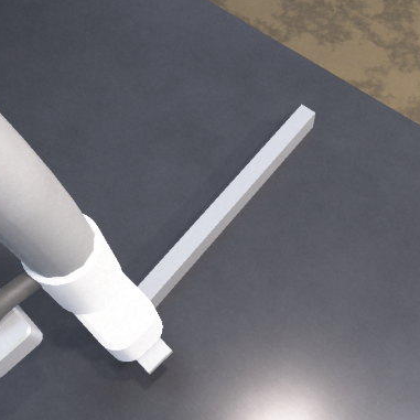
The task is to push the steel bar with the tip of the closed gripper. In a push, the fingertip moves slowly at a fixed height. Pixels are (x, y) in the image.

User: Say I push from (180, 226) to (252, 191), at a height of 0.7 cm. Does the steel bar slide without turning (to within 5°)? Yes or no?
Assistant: Yes
